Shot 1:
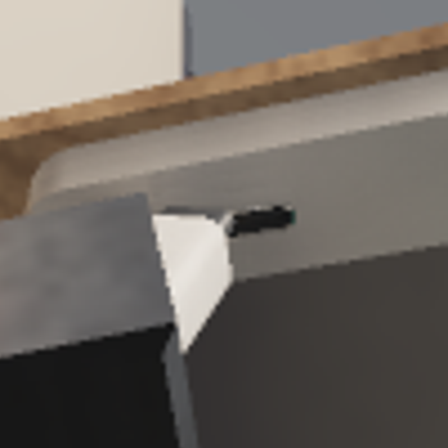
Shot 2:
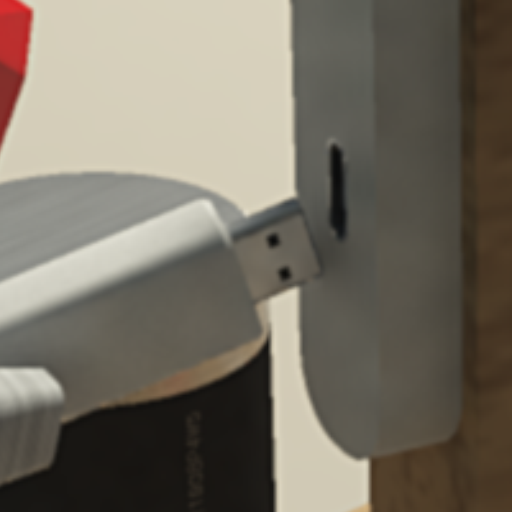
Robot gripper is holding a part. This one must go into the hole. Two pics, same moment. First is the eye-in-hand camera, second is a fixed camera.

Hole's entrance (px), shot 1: (251, 222)
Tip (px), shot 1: (198, 216)
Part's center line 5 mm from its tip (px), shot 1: (180, 240)
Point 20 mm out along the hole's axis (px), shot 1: (252, 349)
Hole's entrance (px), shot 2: (337, 190)
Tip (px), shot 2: (309, 235)
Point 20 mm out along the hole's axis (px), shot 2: (124, 234)
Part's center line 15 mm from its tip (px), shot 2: (151, 302)
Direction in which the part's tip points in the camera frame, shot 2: [0.92, -0.39, 0.10]
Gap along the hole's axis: 0.0014 m
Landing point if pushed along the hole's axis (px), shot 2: (324, 232)
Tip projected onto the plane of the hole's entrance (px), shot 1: (198, 209)
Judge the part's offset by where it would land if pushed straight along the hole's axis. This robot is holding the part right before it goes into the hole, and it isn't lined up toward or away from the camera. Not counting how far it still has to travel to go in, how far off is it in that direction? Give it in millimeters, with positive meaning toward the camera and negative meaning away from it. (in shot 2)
-4.8 mm
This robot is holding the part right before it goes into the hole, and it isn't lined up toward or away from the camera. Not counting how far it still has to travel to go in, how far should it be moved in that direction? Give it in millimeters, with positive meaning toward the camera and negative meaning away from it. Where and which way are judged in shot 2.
+4.8 mm
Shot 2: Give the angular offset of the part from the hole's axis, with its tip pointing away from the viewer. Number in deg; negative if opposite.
-17
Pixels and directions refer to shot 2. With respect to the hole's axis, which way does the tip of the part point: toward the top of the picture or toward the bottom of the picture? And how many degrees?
11 deg up
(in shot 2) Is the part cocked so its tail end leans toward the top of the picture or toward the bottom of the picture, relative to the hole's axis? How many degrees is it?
11 deg down
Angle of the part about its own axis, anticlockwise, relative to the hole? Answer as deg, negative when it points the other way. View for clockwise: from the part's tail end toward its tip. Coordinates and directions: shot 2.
-5
